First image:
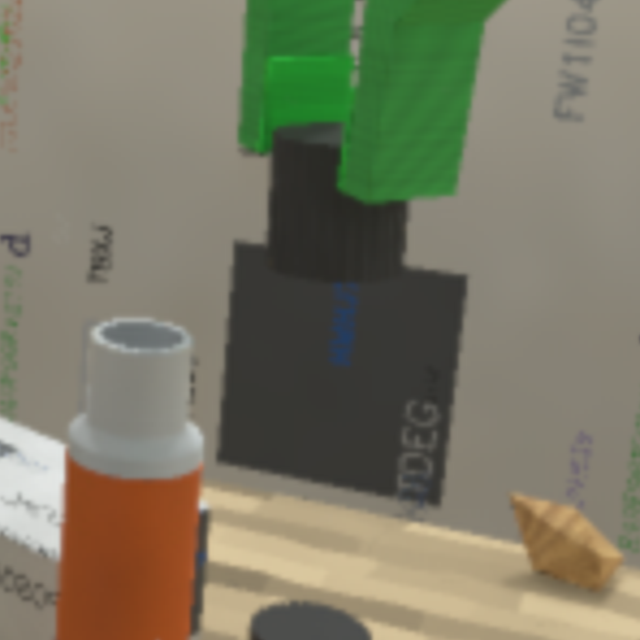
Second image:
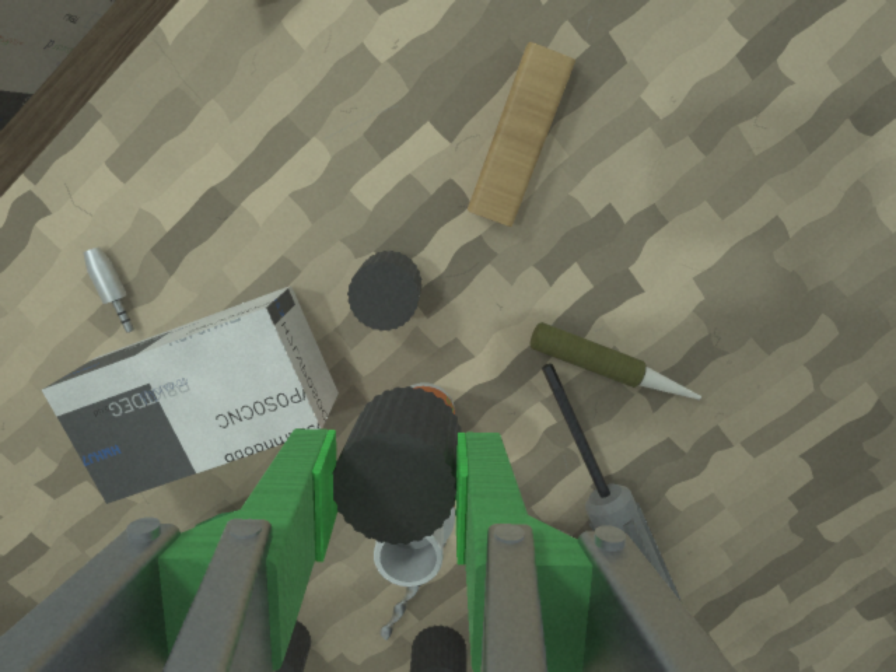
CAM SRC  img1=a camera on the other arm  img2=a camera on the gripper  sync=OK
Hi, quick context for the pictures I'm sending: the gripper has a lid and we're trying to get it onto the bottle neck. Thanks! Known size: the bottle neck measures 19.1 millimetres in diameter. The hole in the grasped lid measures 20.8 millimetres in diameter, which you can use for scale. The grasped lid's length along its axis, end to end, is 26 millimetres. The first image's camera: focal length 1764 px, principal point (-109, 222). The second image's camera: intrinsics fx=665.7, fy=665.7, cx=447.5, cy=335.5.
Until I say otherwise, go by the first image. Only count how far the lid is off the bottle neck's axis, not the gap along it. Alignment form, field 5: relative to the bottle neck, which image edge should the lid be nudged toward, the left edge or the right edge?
Left edge
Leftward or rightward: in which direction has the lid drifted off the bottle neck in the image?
Rightward
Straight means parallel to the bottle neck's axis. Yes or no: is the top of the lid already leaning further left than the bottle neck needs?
yes
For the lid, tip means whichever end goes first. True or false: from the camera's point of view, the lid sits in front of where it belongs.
False
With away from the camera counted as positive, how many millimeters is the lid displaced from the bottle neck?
21.9 mm
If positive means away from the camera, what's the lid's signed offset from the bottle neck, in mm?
+21.9 mm
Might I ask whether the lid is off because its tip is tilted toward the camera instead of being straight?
Yes
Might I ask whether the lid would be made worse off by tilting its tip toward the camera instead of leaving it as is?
Yes
